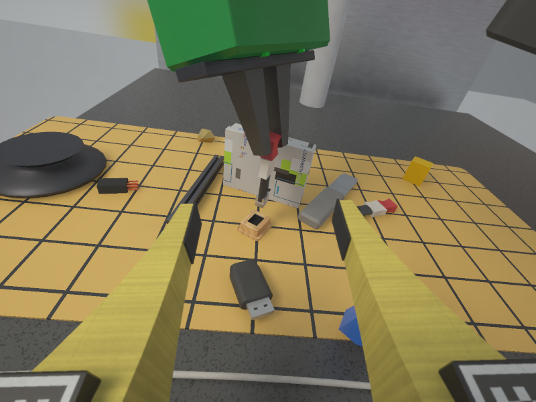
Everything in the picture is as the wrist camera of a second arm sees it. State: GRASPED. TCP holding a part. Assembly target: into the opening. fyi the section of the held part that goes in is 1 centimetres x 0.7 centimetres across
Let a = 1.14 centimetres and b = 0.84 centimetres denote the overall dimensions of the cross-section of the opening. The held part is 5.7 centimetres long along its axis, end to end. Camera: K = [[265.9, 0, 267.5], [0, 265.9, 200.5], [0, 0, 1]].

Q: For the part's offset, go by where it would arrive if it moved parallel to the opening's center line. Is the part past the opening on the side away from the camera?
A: Yes
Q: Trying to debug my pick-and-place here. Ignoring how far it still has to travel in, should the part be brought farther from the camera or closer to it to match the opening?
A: Closer
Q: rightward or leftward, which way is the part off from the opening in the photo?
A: rightward
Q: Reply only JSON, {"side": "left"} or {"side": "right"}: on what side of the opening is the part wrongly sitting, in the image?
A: {"side": "right"}
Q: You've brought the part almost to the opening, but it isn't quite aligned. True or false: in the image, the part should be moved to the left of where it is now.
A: True
